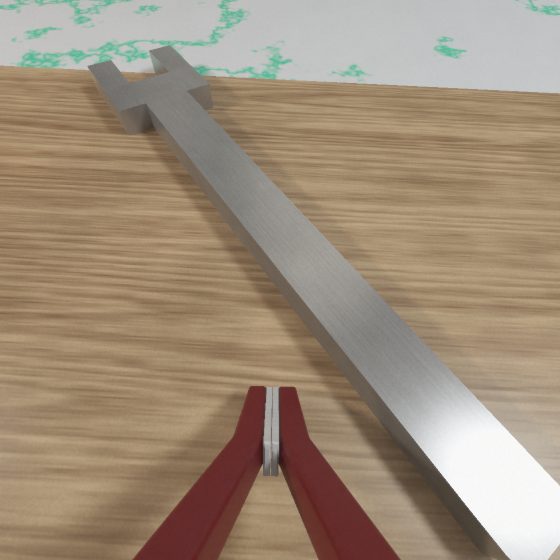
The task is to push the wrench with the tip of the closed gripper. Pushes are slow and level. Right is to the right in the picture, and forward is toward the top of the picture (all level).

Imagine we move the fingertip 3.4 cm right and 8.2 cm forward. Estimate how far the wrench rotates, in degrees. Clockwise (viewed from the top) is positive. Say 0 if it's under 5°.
-21

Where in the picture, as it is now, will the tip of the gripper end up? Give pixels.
[346, 217]

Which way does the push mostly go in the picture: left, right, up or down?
up
